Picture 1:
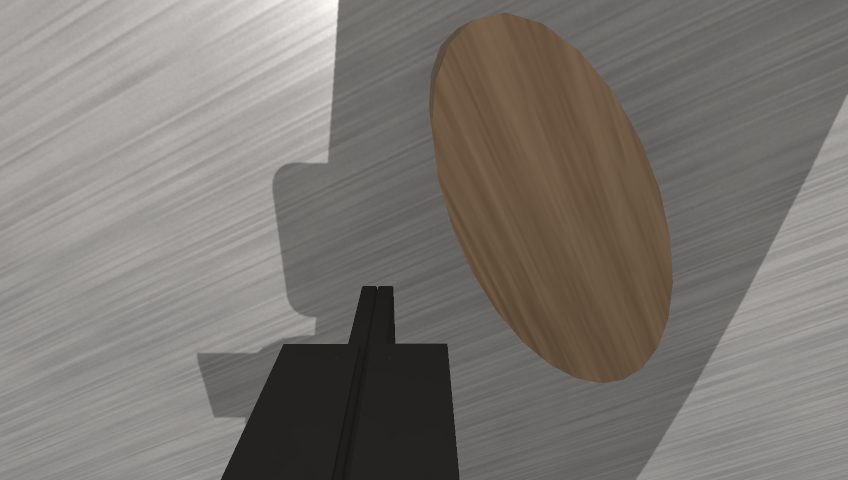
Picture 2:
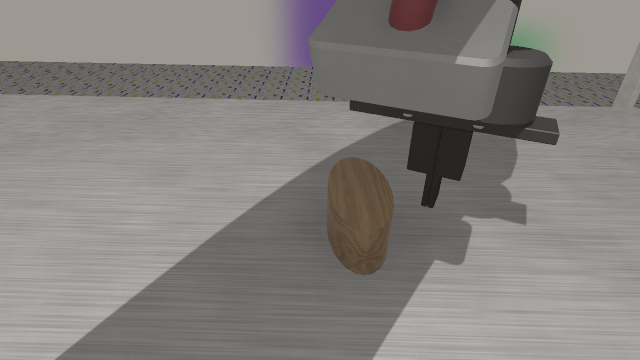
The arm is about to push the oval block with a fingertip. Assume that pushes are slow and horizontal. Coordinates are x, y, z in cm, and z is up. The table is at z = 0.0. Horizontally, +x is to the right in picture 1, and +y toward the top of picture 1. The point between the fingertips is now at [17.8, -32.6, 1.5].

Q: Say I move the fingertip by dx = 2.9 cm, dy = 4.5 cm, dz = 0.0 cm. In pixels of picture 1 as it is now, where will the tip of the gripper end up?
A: [518, 121]

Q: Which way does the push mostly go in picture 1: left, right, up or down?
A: up

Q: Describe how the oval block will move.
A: It slides, and turns clockwise by about 35° (seen from above).

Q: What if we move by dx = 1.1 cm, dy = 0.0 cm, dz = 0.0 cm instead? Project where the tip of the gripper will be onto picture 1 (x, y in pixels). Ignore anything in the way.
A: [424, 315]

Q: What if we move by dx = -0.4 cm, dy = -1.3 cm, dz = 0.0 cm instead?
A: [367, 359]
